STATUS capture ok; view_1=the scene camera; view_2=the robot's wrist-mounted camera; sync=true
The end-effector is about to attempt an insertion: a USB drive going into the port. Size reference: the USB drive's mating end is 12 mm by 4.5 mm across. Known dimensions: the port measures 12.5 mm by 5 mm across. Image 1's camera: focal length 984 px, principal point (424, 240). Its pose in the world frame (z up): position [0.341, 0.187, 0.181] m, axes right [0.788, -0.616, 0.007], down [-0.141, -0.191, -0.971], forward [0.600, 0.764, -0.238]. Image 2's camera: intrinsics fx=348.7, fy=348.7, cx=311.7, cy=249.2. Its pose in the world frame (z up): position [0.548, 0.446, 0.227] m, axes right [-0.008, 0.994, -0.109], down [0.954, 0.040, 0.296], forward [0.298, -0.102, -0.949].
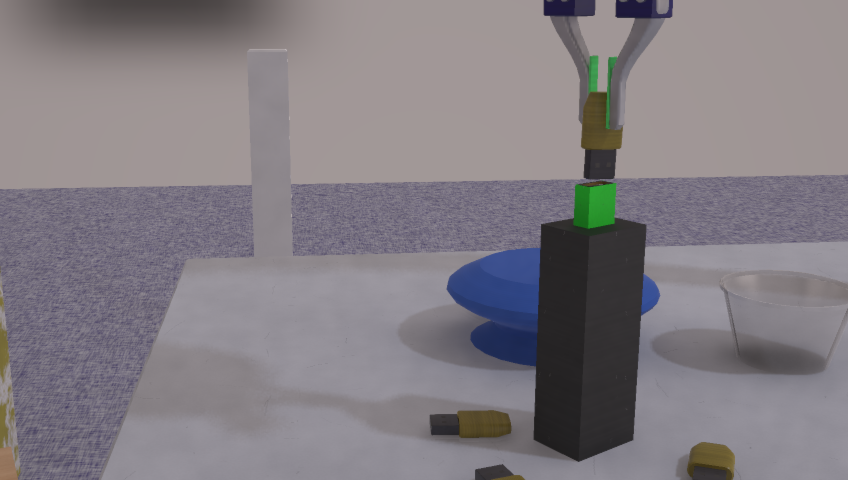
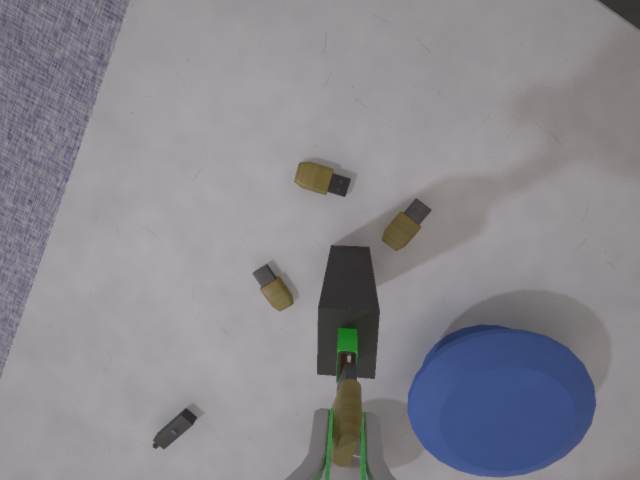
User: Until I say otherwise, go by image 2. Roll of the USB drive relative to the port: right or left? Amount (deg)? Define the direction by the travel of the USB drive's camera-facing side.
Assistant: right, 15°

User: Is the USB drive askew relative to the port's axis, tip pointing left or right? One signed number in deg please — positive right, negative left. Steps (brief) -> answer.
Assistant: Tip at (346, 374)
30 mm back along its center line: (345, 440)
If it were straight, that would be at (345, 437)
The difference has a component of 0.0 px left
At about 3.31 px/mm, that's 0.0 / 3.31 = 0.0 mm
Its tail end leans asin(0.0 / 30) = 0° that way
=> 0

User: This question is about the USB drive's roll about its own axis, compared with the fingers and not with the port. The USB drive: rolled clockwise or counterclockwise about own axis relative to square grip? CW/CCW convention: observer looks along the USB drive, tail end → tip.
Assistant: clockwise

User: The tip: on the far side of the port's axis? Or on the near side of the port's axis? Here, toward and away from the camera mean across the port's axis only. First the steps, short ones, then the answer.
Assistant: Image 2: tip at (346, 374), port at (346, 367)
Image 1: tip at (598, 178), port at (595, 183)
Let g be the gap along the axis, d the offset away from image 2's camera, and s the offset to the right in image 2
s ≈ 0.1 mm
In image 2 it looks 2.6 mm out along the axis: 0.59 g + 0.81 d = 2.6
In image 1 it looks 2.2 mm out along the axis: 0.98 g + 0.13 d + 0.12 s = 2.2
Solving: g = 2.0 mm, d = 1.8 mm
=> far side

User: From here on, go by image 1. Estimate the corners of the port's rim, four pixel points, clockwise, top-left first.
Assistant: (580, 184), (601, 181), (611, 183), (589, 186)

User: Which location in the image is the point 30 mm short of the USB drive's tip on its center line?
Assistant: (604, 102)

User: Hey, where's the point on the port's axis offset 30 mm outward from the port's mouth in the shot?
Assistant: (599, 107)

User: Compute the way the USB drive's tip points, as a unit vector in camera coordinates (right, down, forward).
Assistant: [-0.03, 0.98, 0.22]

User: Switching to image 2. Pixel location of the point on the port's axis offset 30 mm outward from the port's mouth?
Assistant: (345, 427)

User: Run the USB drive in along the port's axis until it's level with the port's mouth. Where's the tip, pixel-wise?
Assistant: (346, 371)

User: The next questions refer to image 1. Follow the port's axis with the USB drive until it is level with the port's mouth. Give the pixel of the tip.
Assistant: (598, 183)

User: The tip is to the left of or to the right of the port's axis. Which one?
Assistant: right

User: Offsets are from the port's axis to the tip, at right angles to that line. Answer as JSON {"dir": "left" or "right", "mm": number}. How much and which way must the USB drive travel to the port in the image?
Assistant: {"dir": "left", "mm": 1.1}
